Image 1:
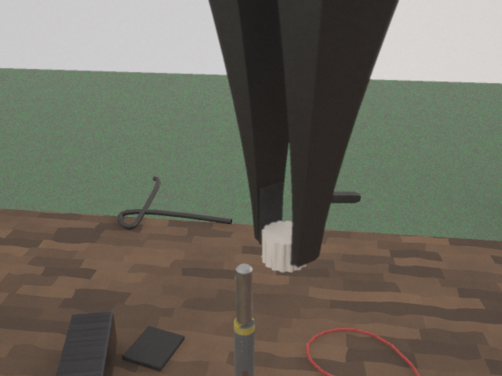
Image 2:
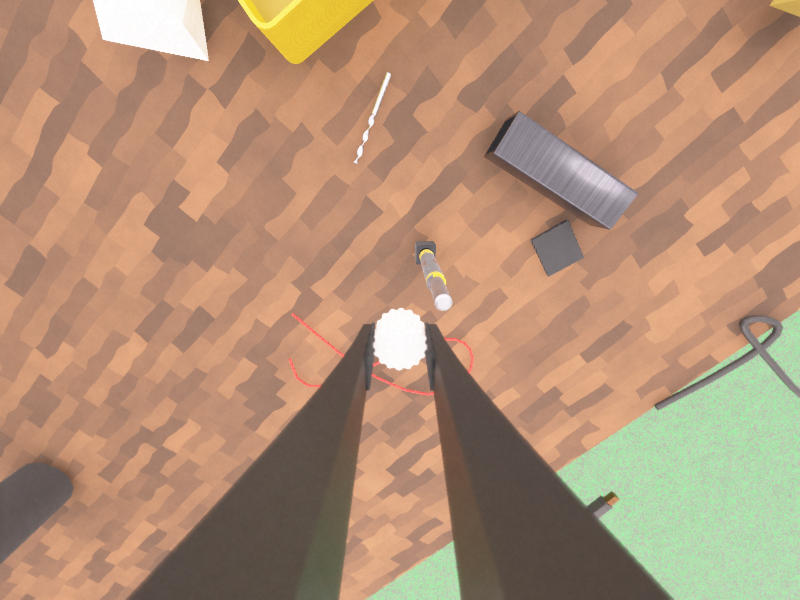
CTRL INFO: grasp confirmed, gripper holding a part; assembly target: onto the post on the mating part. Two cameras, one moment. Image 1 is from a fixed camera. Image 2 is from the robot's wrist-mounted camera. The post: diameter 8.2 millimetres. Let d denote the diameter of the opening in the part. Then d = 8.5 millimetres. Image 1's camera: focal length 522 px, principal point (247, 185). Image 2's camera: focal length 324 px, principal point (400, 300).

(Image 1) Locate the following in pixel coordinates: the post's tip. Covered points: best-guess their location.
(244, 266)

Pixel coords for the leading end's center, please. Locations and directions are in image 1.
(284, 259)

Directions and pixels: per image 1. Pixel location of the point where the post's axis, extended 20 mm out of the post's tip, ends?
(244, 231)

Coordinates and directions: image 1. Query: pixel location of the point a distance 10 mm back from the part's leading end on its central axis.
(285, 240)

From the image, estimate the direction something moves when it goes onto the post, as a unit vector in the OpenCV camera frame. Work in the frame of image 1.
[0.00, 0.91, 0.42]

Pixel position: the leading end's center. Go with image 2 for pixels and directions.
(400, 331)

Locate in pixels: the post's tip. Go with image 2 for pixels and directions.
(443, 303)

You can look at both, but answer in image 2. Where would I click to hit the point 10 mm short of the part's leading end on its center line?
(400, 341)

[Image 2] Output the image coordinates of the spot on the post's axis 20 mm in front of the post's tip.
(450, 320)

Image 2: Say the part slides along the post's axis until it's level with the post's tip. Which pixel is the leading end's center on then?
(400, 320)

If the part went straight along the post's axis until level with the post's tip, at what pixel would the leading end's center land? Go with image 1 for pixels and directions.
(284, 279)

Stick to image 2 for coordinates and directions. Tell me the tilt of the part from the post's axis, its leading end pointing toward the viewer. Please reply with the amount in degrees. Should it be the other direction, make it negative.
-1

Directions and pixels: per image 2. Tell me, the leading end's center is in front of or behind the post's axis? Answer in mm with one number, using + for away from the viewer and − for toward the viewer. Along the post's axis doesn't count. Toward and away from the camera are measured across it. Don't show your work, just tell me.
5.0

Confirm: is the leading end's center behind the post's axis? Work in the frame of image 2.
yes

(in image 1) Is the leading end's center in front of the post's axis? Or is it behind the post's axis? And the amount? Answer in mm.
in front, 10.0 mm

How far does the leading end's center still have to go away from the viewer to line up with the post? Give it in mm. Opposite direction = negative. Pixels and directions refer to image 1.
10.0
